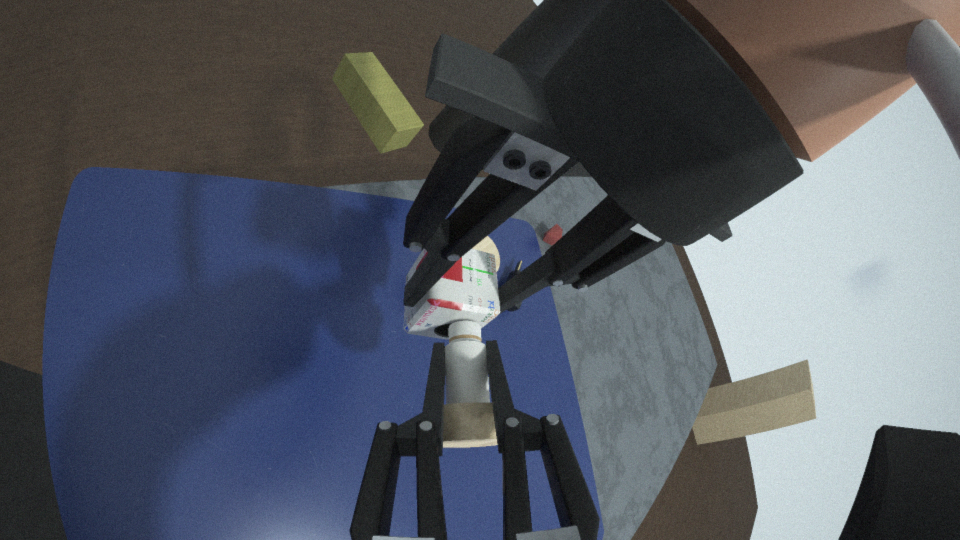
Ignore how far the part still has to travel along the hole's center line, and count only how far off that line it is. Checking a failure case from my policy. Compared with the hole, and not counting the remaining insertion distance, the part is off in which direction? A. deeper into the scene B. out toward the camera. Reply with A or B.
B

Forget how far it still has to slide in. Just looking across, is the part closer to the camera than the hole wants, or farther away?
closer

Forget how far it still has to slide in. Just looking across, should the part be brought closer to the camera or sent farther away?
farther away

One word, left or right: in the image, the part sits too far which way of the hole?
right

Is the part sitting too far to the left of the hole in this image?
No

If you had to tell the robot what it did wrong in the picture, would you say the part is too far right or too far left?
I'd say it's too far right.
